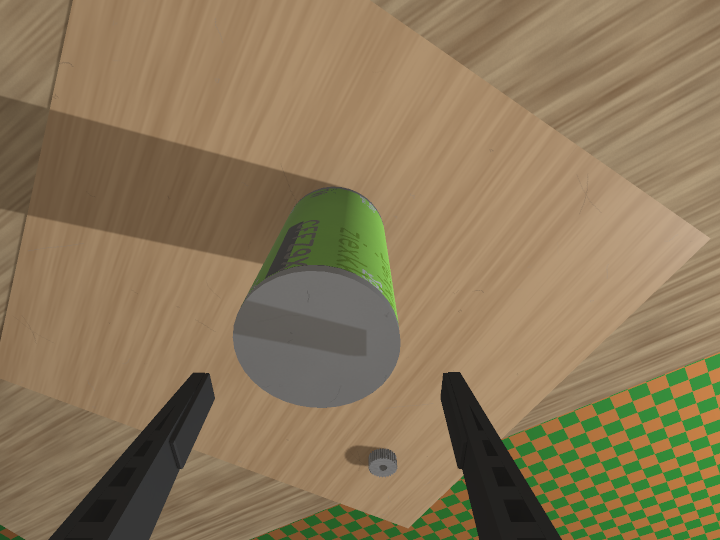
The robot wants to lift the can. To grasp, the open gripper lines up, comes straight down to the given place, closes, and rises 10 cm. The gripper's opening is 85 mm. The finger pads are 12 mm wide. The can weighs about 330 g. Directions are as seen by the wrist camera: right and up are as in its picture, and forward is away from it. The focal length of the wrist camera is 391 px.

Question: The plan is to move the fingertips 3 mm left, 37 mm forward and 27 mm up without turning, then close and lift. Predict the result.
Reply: It's held firmly, and lifts cleanly.

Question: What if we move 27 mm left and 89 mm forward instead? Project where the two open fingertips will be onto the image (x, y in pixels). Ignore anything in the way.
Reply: (222, 341) and (364, 341)

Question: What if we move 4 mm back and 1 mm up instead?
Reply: (208, 387) and (443, 386)
